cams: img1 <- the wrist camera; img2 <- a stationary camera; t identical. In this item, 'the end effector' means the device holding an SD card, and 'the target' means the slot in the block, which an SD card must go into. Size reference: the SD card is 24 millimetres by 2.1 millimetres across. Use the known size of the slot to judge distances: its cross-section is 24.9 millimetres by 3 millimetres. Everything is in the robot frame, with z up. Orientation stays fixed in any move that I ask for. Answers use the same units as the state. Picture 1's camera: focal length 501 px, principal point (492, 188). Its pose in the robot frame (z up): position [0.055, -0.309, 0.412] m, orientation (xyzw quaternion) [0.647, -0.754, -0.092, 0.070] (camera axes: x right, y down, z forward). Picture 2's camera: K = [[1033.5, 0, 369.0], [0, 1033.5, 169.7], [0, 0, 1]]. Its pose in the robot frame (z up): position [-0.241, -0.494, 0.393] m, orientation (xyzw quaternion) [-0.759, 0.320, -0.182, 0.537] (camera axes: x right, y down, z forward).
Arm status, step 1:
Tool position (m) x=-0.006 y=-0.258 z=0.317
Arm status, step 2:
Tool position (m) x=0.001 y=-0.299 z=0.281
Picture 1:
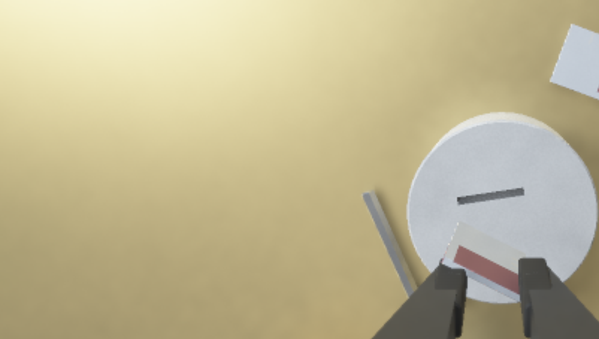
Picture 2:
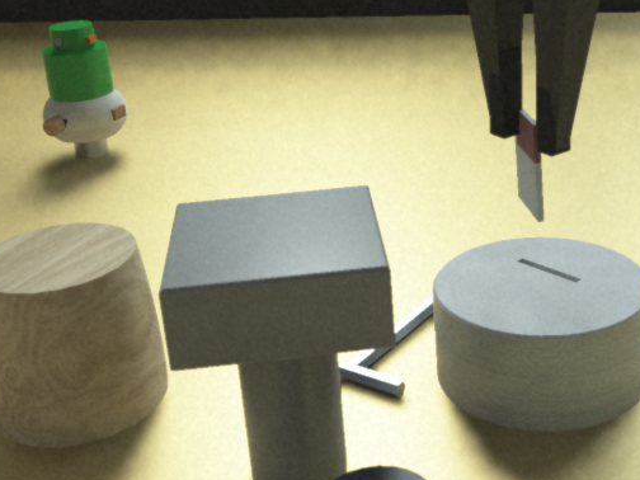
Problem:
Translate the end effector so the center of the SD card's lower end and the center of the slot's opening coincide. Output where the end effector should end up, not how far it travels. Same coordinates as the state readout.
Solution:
x=0.009 y=-0.300 z=0.256
